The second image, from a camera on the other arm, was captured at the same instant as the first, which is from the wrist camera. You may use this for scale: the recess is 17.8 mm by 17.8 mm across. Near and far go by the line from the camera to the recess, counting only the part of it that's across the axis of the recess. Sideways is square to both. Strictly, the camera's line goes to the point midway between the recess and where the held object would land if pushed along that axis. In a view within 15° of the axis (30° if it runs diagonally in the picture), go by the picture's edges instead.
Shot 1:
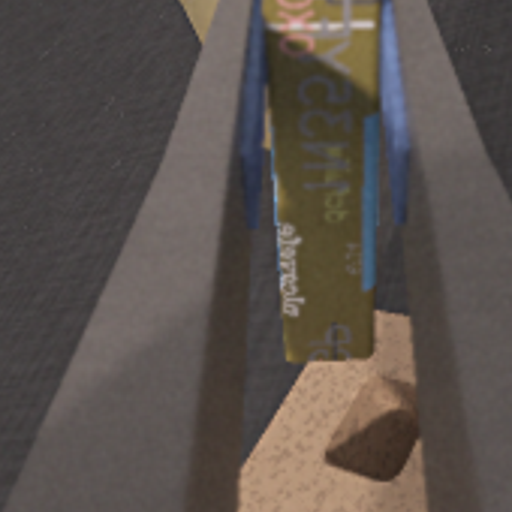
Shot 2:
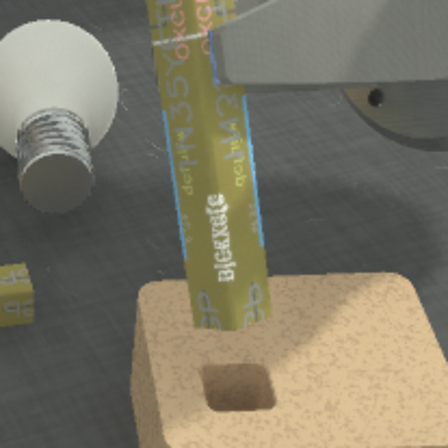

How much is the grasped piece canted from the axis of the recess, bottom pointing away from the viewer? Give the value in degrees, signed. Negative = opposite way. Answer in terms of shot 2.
-25

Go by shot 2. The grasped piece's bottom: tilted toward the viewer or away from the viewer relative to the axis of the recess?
Toward

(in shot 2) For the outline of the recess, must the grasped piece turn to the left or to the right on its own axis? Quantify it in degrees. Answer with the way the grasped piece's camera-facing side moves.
Left, 36 degrees

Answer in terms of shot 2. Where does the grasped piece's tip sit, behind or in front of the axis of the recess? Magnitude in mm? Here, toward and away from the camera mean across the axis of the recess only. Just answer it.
In front, 1 mm

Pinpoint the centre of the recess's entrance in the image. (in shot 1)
[379, 423]

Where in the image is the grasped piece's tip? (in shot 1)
[329, 322]

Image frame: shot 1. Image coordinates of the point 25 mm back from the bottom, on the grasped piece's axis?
[326, 221]

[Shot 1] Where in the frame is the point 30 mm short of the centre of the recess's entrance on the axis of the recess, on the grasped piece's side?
[293, 312]

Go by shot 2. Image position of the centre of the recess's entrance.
[237, 385]

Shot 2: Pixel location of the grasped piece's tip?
[233, 321]

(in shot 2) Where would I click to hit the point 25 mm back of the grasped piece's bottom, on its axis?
[219, 221]

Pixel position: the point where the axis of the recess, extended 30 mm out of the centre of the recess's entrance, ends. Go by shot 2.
[253, 297]

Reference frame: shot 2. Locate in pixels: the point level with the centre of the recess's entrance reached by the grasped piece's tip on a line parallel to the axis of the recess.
[222, 385]

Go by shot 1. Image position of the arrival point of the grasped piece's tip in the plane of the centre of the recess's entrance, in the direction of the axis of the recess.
[390, 404]
